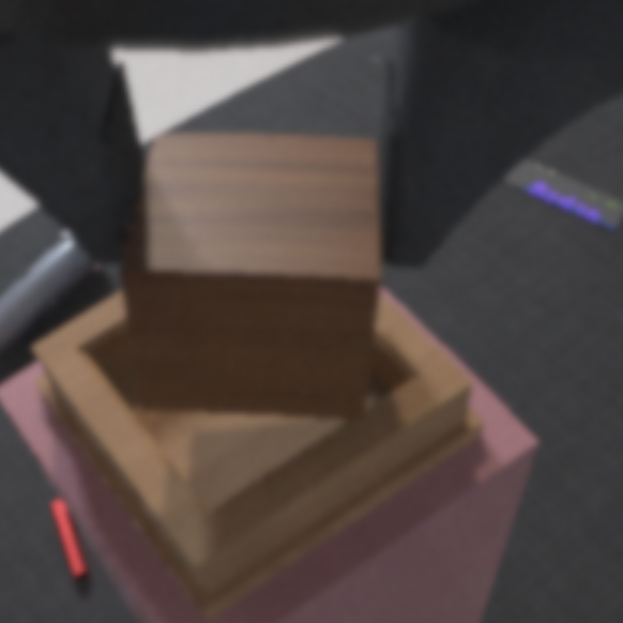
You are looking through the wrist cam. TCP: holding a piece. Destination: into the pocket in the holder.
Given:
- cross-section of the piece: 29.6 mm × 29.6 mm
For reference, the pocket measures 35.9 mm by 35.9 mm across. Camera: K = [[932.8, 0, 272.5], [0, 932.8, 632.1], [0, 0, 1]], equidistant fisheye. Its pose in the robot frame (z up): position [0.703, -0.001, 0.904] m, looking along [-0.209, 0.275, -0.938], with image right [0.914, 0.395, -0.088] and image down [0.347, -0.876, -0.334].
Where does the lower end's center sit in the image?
(259, 337)
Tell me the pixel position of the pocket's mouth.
(242, 359)
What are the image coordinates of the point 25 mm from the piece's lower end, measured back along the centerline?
(258, 197)
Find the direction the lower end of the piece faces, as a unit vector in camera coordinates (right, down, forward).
[-0.01, 0.45, 0.89]
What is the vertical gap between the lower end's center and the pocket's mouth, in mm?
7 mm
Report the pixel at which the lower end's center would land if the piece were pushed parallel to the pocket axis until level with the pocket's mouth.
(264, 366)
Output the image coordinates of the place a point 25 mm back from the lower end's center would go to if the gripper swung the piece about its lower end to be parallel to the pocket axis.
(238, 214)
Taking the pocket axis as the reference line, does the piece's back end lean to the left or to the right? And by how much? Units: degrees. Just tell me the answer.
Right, 6 degrees
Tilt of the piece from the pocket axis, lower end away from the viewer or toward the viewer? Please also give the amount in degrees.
Toward, 6 degrees
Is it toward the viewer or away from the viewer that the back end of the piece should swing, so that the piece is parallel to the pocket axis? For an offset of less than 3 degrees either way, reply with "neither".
Toward
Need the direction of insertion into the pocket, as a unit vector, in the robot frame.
[0.00, 0.00, -1.00]
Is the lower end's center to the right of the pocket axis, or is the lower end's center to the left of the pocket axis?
Right
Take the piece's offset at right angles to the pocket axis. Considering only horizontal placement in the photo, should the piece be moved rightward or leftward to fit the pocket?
It should be moved leftward.
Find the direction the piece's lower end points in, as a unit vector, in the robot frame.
[-0.04, -0.15, -0.99]
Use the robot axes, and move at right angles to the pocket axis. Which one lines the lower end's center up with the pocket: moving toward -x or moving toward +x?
-x
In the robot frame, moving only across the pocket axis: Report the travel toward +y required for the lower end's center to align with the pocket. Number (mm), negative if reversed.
0
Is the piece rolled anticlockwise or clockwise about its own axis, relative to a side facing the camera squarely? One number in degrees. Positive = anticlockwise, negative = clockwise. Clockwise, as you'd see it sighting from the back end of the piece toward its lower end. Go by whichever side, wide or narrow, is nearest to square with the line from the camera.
-4
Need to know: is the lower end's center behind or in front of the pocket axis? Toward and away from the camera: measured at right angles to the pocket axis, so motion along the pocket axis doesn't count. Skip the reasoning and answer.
In front
